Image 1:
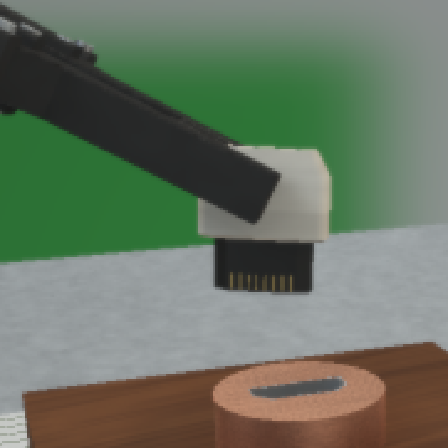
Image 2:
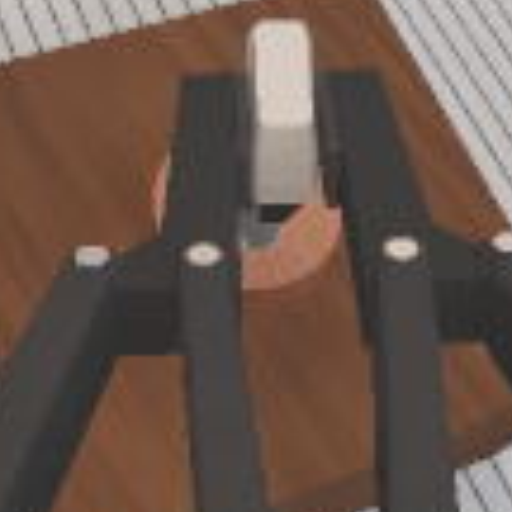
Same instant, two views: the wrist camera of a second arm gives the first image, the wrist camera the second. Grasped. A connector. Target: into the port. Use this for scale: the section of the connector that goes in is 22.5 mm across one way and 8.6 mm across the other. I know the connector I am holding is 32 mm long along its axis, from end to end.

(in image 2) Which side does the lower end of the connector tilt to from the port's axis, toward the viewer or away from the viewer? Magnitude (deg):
Toward, 1°
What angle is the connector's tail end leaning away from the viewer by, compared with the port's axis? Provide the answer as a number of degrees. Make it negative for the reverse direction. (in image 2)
1
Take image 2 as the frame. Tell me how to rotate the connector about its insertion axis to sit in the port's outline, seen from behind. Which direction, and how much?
Counterclockwise, 22 degrees
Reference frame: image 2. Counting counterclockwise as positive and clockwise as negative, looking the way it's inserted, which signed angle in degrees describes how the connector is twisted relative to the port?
-22°
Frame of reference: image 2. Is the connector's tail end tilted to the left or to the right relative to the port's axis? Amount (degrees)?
Left, 8°
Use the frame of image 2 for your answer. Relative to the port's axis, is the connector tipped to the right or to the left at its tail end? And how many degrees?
Left, 8°
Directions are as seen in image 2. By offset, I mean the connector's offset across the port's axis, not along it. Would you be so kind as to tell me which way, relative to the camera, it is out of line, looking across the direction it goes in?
Toward the camera
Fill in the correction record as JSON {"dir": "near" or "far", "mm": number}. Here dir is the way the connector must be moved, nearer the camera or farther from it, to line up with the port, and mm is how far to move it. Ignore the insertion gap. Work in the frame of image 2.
{"dir": "far", "mm": 6}
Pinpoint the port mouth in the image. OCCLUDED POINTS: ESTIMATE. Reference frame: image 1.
(299, 388)
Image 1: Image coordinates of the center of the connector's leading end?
(262, 289)
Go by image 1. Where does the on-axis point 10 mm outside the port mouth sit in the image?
(298, 349)
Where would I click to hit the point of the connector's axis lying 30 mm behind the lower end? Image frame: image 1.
(266, 158)
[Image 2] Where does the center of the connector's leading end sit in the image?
(278, 173)
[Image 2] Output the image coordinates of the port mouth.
(248, 202)
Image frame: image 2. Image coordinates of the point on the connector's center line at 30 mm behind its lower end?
(282, 79)
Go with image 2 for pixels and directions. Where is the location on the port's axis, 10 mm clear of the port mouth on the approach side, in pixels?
(254, 179)
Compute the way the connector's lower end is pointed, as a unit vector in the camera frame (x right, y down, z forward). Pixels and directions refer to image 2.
[0.01, 0.66, 0.75]
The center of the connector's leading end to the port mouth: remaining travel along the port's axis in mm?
26 mm
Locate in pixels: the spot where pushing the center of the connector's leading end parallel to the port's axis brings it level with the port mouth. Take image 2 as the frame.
(261, 232)
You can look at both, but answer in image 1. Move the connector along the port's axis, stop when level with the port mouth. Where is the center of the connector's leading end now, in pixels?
(267, 392)
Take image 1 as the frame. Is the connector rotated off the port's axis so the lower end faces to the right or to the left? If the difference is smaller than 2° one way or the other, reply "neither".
Left
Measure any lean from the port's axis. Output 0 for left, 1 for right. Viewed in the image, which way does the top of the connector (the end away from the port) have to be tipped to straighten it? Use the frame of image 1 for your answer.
0
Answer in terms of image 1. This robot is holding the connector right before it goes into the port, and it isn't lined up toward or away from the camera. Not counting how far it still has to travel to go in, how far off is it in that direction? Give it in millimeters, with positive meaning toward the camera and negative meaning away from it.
+2 mm
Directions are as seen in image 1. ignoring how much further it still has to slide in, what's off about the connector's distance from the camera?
it's too close
